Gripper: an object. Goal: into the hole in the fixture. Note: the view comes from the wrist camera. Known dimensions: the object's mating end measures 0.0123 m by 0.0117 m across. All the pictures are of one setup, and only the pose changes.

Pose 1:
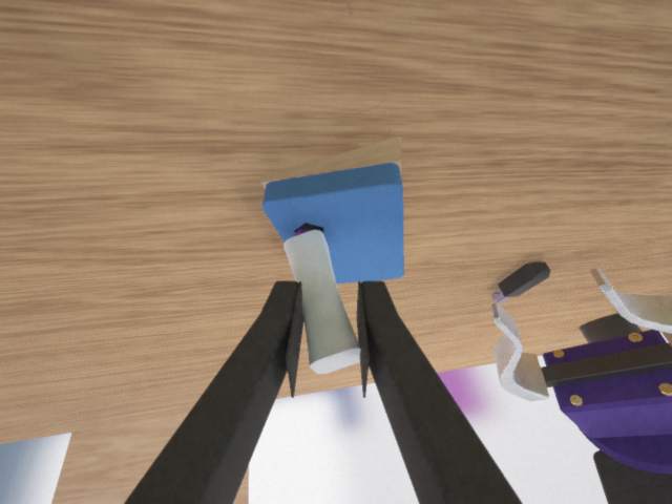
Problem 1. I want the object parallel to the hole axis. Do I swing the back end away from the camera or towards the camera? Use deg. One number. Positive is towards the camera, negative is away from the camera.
-7

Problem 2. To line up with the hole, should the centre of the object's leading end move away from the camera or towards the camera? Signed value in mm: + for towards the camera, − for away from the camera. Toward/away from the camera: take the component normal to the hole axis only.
1.5

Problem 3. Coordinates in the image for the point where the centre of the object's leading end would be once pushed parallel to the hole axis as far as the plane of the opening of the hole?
(304, 233)

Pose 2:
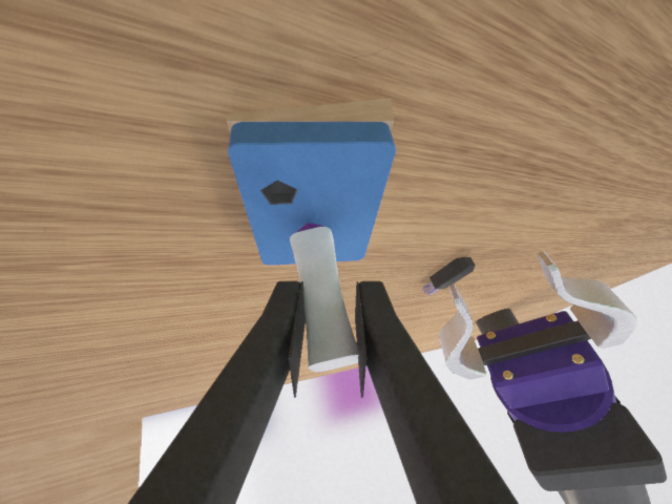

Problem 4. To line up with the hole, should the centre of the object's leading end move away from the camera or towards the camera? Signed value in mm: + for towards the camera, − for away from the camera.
19.6

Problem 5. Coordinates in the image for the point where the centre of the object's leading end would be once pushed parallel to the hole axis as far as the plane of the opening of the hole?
(310, 224)

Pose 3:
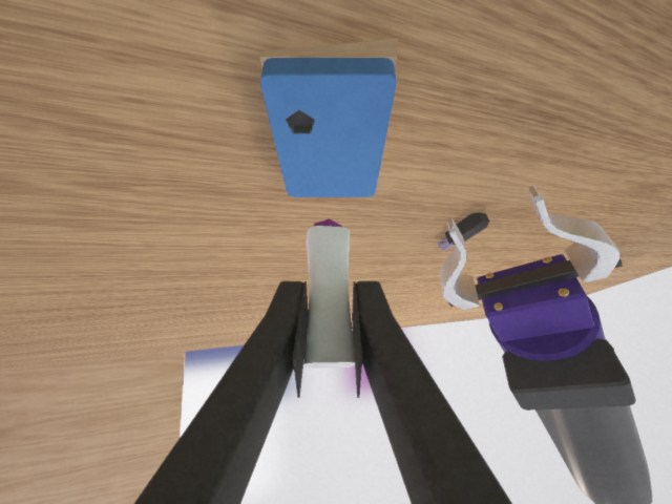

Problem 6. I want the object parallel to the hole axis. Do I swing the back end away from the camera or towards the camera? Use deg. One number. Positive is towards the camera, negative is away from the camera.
-1

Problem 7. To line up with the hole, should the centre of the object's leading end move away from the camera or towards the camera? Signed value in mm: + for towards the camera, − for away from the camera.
12.3

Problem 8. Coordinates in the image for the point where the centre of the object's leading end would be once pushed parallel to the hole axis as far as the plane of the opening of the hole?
(328, 146)

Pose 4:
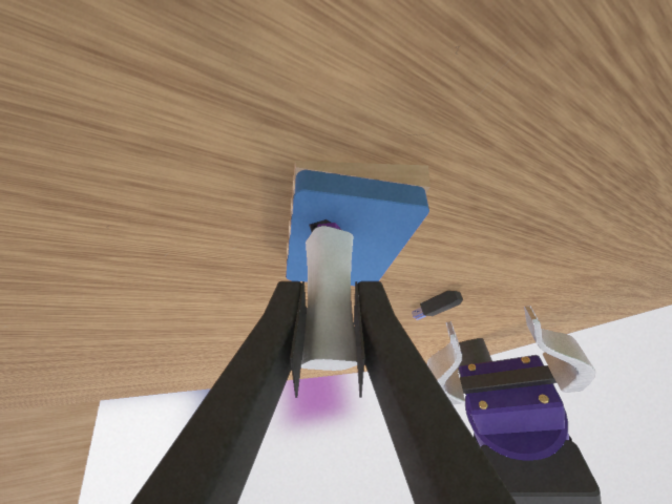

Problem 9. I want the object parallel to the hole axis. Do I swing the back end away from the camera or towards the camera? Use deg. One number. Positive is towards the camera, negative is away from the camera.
0

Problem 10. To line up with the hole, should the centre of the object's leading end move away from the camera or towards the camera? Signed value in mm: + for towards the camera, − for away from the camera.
-0.8

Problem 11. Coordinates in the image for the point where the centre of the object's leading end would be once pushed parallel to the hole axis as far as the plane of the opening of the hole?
(329, 228)

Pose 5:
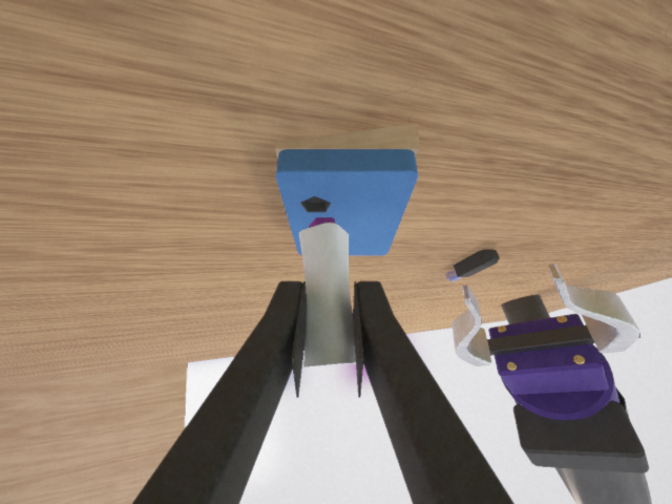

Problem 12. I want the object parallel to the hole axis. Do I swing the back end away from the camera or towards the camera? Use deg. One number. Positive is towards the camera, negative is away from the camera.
2

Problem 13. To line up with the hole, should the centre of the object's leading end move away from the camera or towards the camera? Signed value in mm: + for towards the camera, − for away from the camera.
-2.7

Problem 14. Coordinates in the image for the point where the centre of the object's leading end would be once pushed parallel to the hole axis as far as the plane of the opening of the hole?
(323, 202)

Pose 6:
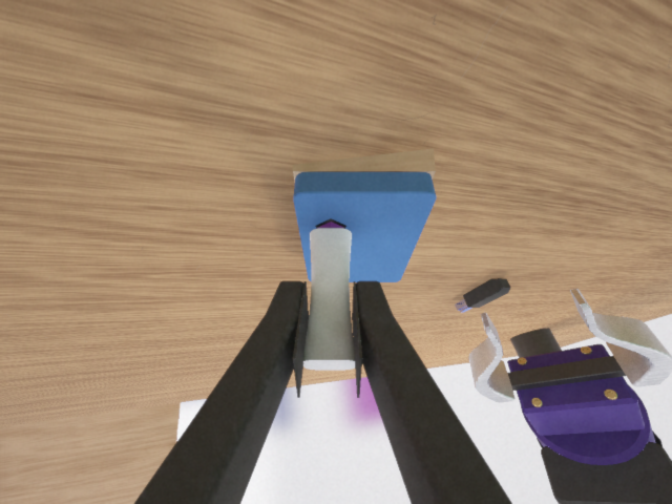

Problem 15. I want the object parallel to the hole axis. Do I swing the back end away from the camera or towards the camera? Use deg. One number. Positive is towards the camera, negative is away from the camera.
0

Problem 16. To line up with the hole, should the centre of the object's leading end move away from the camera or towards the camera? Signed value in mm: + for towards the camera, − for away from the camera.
0.0

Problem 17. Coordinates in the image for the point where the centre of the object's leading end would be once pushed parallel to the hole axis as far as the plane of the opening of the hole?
(331, 228)

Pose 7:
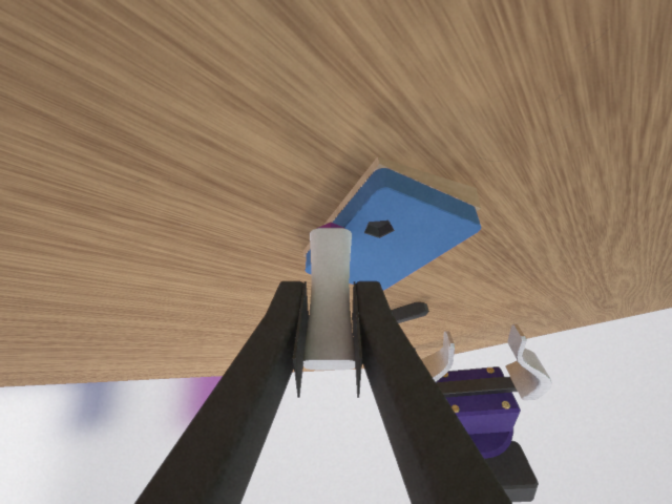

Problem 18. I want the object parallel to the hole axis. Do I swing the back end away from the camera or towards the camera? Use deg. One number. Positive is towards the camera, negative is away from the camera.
0

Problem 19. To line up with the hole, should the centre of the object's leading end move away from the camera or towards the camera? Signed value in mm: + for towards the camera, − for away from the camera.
-2.5

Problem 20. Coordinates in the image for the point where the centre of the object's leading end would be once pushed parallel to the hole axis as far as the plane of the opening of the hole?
(331, 227)

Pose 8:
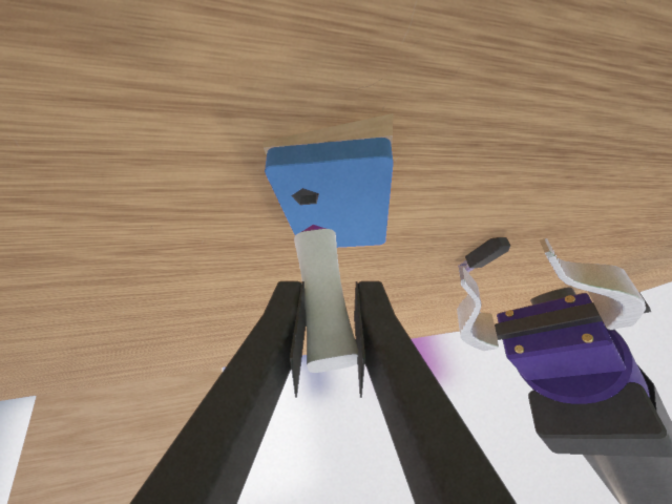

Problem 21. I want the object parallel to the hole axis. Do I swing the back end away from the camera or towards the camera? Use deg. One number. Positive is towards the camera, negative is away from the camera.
-8

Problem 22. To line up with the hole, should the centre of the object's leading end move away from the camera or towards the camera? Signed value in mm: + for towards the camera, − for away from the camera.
-4.1

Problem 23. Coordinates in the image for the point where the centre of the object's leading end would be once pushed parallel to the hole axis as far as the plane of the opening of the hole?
(315, 192)
